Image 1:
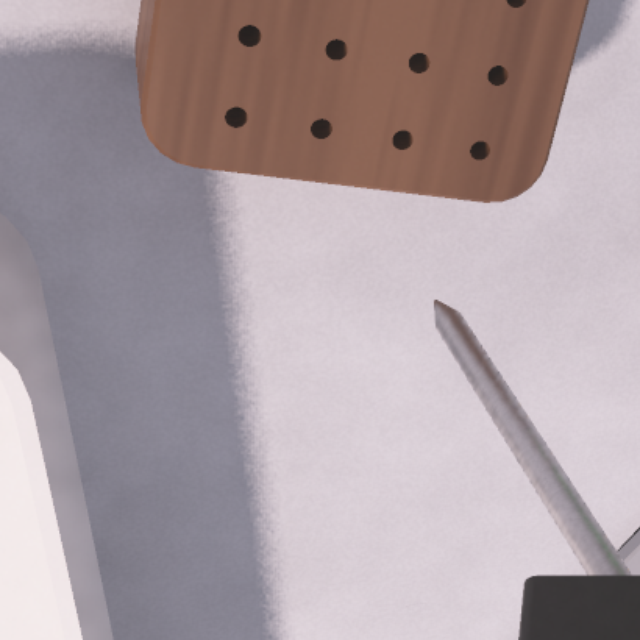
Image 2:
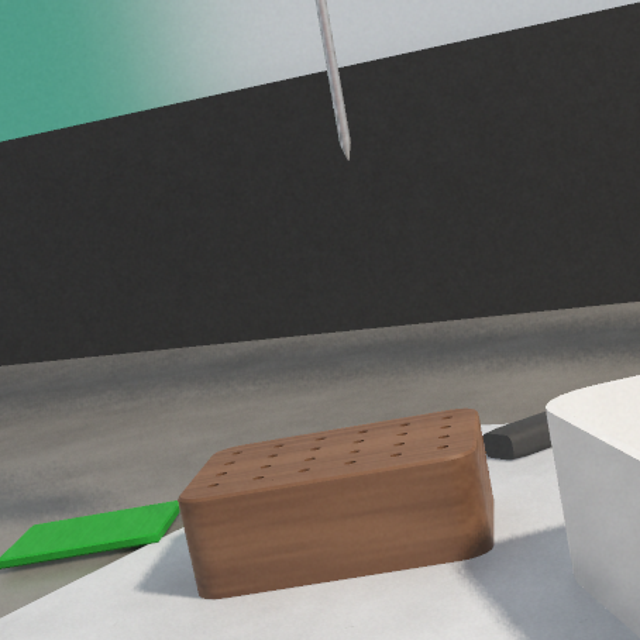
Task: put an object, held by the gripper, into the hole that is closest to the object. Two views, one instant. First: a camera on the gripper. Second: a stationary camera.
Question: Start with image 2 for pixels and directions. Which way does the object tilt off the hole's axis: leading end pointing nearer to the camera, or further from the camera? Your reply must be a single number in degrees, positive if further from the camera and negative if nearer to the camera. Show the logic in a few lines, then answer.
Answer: If it were straight, the object would be seen about 89° from end-on
It's seen about 95° from end-on
Its rear end leans 95 - 89 = 6° further from the camera, so its leading end points nearer to the camera
So: -6
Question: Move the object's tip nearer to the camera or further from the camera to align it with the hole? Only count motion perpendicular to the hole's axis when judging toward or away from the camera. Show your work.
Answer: Image 2: leading end at (348, 159), hole at (399, 444)
Image 1: leading end at (435, 301), hole at (336, 49)
Let g be the gap along the axis, d the offset away from image 2's camera, and s the offset to the right in image 2
s ≈ 0.8 mm
In image 2 it looks 75.1 mm out along the axis: 0.98 g + 0.21 d = 75.1
In image 1 it looks -1.9 mm across the axis (right is positive): 0.88 d - 0.48 s = -1.9
Solving: g = 77.0 mm, d = -1.7 mm
So: Further
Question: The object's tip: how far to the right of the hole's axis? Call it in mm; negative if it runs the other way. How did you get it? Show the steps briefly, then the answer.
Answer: Leading end at (348, 159), hole at (399, 444)
Gap along the axis ≈ 77.2 mm
Pushed straight in, it lands at (402, 445)
Its miss has a component of 3.0 px to the right
Scale that way ≈ 3.69 px/mm
Offset = 3.0 / 3.69 = 0.8 mm
So: 0.8
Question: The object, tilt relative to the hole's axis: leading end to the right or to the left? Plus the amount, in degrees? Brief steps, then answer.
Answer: Leading end at (348, 159)
30 mm back along its center line: (328, 43)
If it were straight, that would be at (325, 42)
The difference has a component of 2.1 px to the right
At about 3.89 px/mm, that's 2.1 / 3.89 = 0.5 mm
Its rear end leans asin(0.5 / 30) = 1° that way, so its leading end points to the left
So: 1 degree left
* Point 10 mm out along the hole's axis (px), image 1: (347, 72)
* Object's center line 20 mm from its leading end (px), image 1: (504, 409)
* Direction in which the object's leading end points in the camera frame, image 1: [-0.41, -0.47, 0.78]
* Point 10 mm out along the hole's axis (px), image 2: (392, 408)
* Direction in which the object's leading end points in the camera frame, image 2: [0.17, 0.98, 0.10]
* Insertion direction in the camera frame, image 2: [0.18, 0.96, 0.20]
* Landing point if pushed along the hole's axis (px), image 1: (324, 54)
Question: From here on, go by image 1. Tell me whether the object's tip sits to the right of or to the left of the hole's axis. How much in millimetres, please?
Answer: 1.9 mm left
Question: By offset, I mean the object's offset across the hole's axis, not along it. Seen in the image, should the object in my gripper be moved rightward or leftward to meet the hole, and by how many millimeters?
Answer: Rightward, 1.9 mm
